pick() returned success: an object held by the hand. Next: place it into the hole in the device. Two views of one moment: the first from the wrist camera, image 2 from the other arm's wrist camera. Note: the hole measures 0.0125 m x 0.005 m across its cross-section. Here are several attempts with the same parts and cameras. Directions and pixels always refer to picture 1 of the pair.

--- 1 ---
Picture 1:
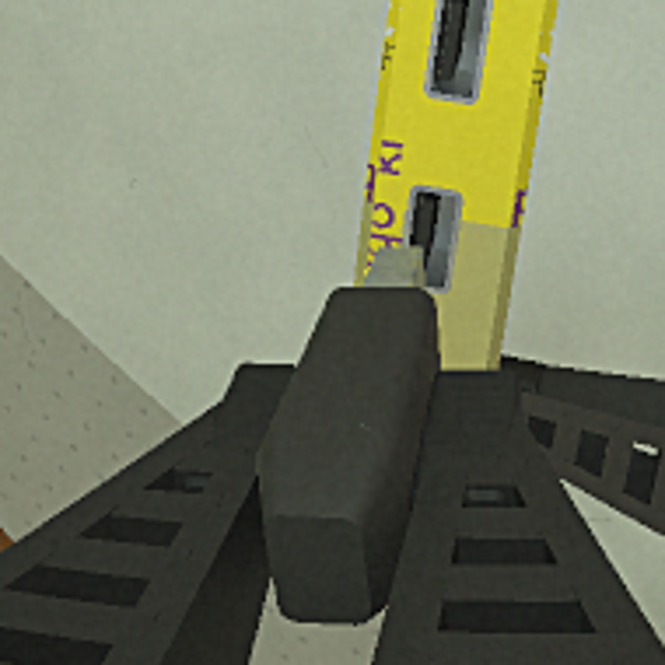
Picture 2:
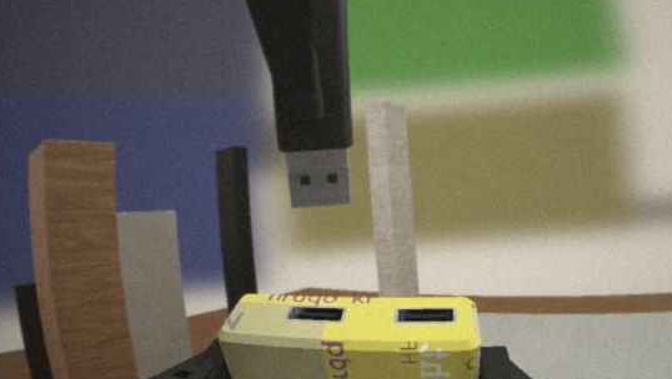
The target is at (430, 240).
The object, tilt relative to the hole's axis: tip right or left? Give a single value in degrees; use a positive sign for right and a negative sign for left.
0
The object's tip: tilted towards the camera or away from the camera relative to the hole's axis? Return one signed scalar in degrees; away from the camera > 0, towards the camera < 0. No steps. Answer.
0
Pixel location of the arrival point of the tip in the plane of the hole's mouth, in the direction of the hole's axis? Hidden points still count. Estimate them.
(434, 204)

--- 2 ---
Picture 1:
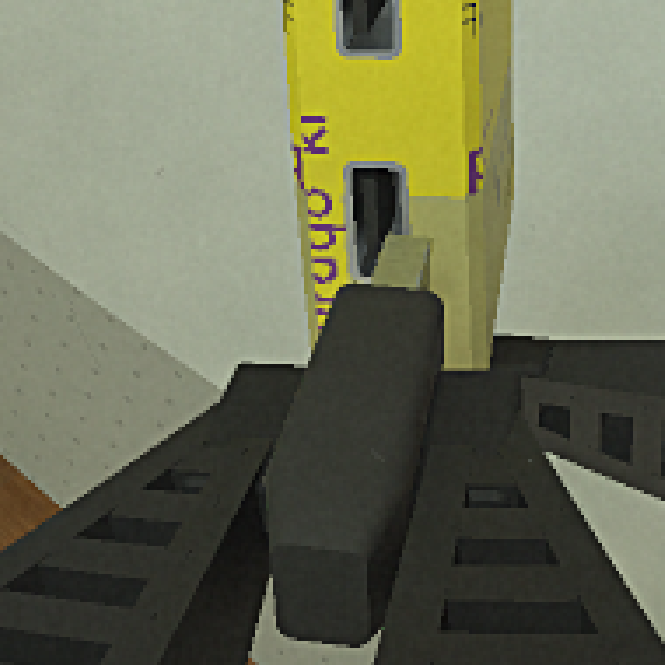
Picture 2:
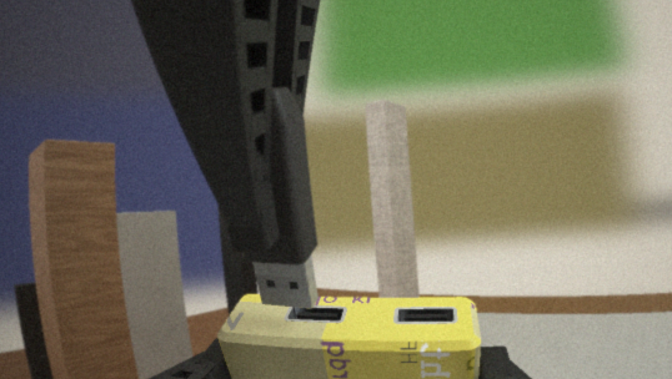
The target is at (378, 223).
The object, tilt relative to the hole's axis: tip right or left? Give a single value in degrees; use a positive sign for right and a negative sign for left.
0
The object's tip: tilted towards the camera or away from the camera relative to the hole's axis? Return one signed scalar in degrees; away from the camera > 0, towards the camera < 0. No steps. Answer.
0
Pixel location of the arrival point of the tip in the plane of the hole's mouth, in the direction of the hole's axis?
(415, 260)

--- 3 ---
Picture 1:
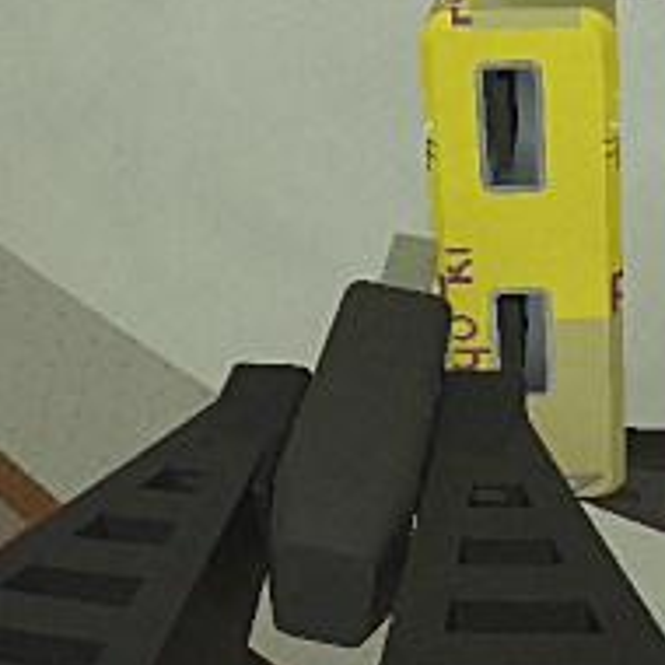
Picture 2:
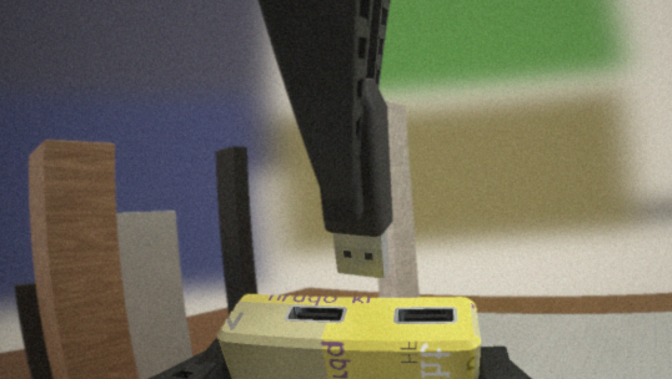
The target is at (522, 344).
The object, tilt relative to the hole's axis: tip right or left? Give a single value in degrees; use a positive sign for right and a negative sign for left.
0
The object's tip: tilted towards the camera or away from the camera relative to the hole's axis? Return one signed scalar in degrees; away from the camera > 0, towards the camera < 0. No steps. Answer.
0
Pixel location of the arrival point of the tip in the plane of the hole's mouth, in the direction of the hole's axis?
(416, 262)

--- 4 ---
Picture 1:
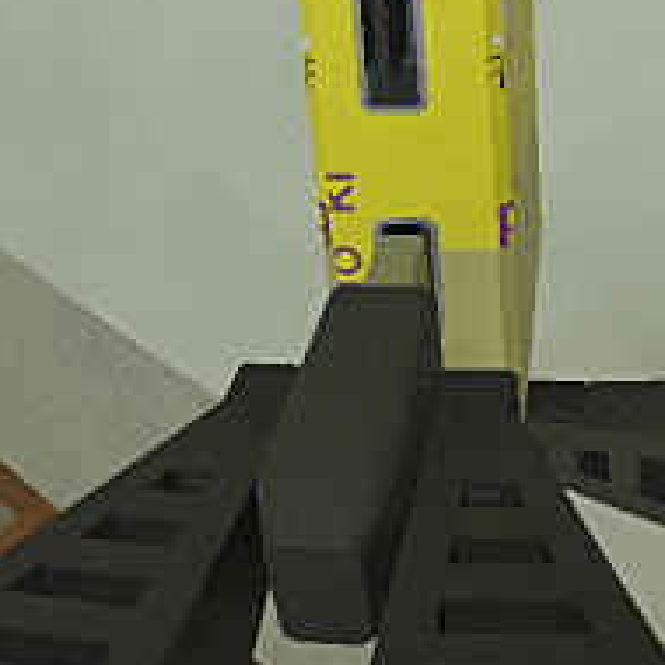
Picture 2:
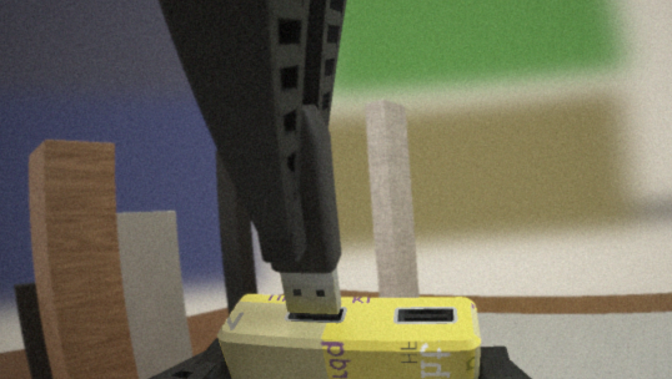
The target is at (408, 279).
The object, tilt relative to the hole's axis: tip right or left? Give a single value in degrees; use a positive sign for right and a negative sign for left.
0
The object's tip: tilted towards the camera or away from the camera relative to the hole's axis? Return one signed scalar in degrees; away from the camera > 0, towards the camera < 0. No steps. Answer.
0
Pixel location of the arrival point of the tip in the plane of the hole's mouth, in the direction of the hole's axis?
(408, 279)

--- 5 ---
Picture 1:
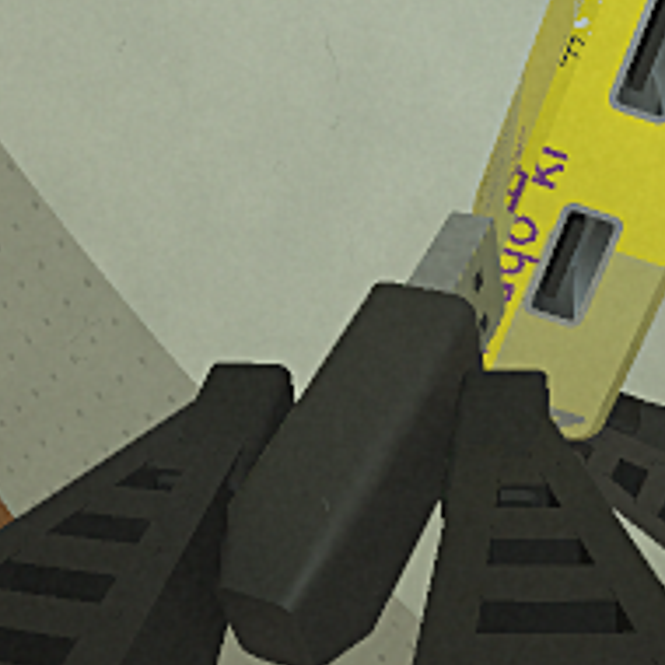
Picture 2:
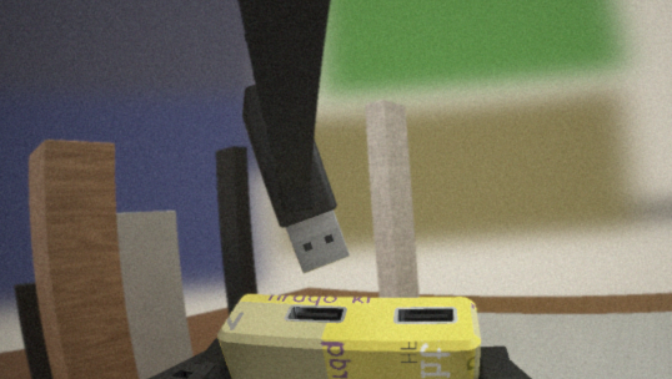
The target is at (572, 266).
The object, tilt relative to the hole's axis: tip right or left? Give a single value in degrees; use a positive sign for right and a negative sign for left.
+14
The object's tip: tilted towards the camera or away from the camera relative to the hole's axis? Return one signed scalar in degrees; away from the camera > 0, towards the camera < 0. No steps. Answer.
-14
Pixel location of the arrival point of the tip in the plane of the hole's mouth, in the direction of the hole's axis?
(486, 225)
